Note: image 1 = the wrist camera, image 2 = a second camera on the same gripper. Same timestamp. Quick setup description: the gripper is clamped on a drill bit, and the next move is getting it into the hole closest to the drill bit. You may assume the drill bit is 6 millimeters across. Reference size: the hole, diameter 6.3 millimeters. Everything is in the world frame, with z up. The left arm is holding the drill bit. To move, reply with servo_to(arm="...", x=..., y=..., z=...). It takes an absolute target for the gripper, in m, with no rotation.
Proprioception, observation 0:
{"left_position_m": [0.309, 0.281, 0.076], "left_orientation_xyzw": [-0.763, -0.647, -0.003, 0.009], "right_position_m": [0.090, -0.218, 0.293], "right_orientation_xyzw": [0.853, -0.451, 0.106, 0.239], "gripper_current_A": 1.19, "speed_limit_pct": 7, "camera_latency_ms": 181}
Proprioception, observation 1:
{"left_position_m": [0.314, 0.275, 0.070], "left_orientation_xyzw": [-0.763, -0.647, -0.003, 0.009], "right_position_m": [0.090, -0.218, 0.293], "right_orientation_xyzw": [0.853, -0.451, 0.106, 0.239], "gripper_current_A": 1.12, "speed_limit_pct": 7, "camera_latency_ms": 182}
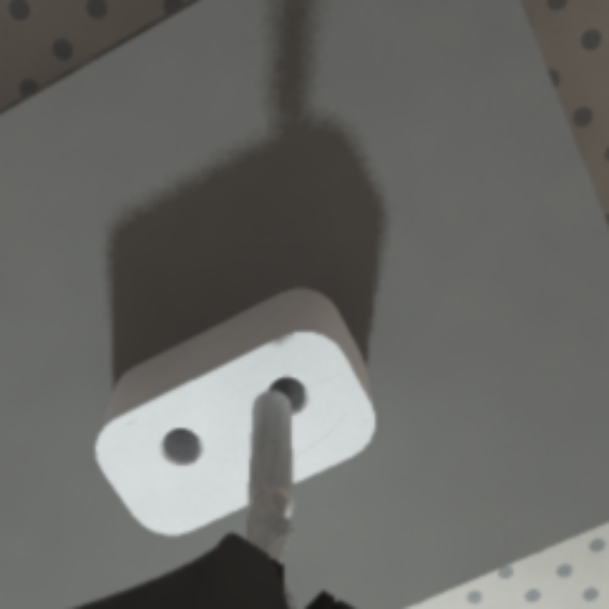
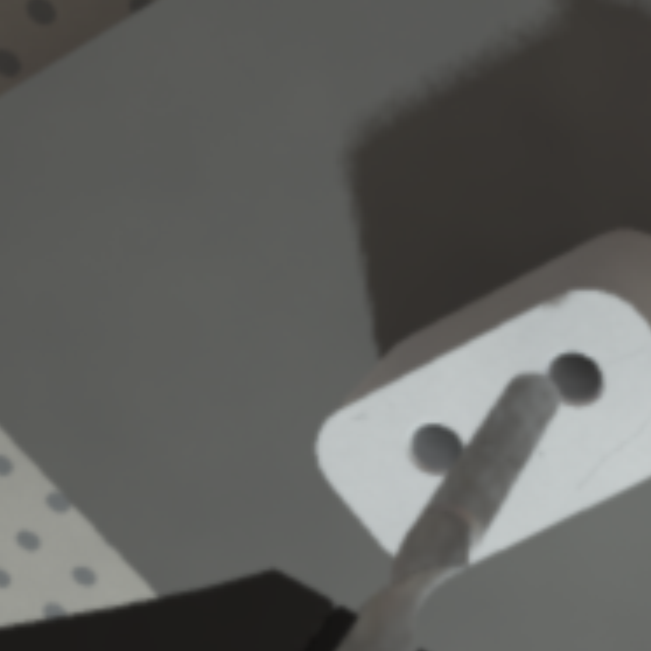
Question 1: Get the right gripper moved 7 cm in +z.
servo_to(arm="right", x=0.090, y=-0.218, z=0.363)
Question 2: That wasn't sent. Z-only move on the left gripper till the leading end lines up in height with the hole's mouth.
servo_to(arm="left", x=0.314, y=0.275, z=0.063)
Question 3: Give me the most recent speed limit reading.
7%
